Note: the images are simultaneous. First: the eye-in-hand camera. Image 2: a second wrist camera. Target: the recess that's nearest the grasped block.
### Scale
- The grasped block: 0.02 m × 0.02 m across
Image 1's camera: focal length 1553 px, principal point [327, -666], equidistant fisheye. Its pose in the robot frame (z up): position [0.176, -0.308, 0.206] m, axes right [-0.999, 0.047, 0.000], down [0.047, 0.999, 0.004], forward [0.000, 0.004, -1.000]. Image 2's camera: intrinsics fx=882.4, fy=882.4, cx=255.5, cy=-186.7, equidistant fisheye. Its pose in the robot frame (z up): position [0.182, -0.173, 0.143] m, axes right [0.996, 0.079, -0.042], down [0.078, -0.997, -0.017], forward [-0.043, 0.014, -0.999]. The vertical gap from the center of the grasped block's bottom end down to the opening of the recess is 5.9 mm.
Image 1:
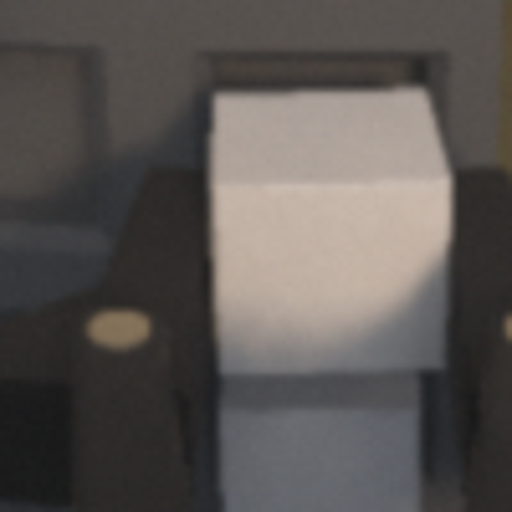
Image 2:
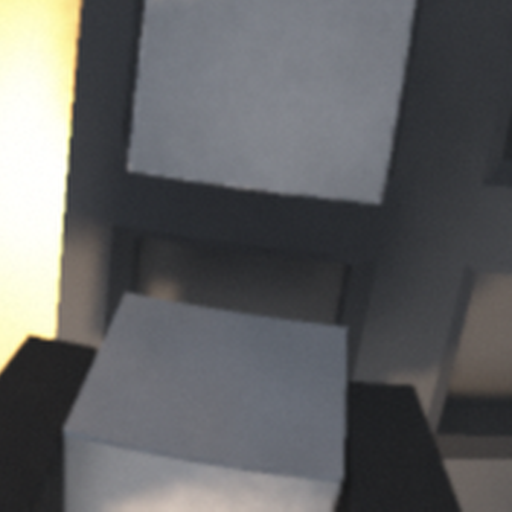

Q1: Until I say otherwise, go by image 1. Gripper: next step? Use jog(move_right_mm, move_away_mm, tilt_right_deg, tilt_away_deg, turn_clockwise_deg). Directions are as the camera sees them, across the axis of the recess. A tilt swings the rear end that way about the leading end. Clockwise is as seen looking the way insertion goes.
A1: jog(0.0, 1.0, -3, 4, 0)

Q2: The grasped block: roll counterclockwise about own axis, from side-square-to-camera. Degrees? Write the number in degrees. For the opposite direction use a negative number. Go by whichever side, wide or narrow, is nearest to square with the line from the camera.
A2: -5

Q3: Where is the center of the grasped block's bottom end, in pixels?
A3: [320, 181]

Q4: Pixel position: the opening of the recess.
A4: [320, 160]

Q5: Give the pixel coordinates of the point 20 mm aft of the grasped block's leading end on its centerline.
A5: [331, 282]

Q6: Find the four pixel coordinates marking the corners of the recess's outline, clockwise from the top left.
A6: [211, 68], [429, 68], [424, 243], [217, 243]

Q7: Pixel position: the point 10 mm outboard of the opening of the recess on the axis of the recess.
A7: [320, 211]

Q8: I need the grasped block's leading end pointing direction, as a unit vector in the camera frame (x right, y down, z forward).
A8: [-0.05, 0.07, 1.00]

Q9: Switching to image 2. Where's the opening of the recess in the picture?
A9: [229, 350]

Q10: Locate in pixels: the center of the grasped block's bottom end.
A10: [223, 390]

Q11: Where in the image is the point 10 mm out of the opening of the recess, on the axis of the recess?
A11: [222, 408]

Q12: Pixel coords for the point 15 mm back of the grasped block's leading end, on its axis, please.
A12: [199, 499]

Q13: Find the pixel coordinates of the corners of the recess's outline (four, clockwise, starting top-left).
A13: [131, 245], [354, 274], [320, 439], [116, 412]

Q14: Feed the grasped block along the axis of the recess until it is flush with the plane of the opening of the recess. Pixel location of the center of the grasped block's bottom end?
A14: [228, 357]

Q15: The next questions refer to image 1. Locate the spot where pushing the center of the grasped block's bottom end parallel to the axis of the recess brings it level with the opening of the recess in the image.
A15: [320, 152]
